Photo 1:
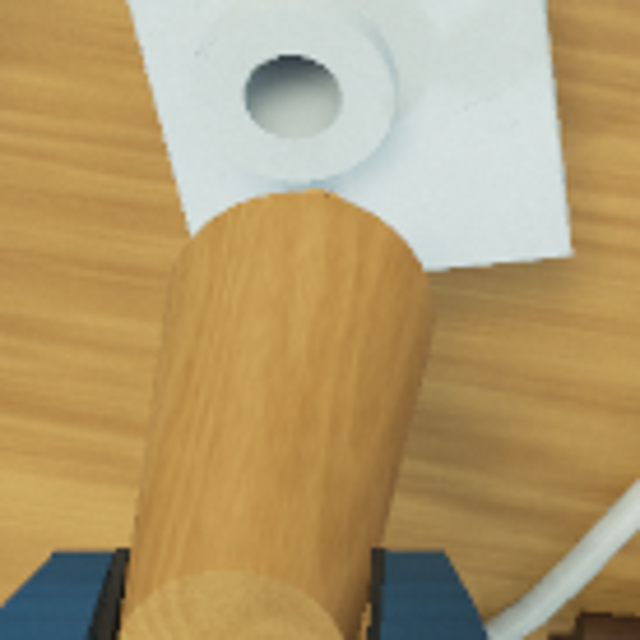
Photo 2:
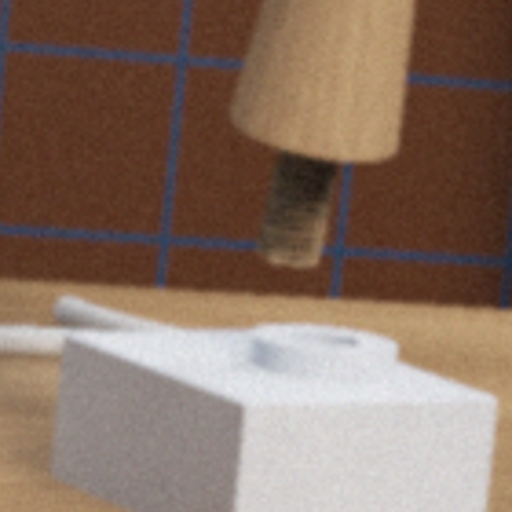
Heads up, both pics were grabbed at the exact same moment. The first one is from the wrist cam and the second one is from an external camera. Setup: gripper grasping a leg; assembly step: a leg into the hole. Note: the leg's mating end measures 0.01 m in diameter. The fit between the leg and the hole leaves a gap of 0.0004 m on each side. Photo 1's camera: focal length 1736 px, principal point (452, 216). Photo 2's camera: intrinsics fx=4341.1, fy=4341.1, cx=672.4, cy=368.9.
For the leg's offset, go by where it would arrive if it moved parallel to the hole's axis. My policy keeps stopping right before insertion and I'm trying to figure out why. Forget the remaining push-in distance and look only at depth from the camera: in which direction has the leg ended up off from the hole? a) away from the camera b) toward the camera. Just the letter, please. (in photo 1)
a

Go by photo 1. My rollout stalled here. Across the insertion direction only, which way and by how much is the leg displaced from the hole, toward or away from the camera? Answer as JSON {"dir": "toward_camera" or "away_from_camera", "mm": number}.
{"dir": "away_from_camera", "mm": 9.2}

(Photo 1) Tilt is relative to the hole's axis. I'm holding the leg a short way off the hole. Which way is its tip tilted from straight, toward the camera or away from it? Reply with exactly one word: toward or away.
away

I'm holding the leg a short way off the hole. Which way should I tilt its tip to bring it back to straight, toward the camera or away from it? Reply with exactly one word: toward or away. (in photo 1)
toward

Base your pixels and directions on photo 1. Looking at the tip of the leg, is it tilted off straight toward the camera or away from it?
Away

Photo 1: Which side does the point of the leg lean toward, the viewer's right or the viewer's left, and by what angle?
The viewer's right, 2°

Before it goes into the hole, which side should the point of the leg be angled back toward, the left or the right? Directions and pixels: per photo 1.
It should be angled back toward the left.

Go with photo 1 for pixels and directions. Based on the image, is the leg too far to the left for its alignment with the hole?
No

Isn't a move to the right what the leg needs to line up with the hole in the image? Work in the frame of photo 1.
No
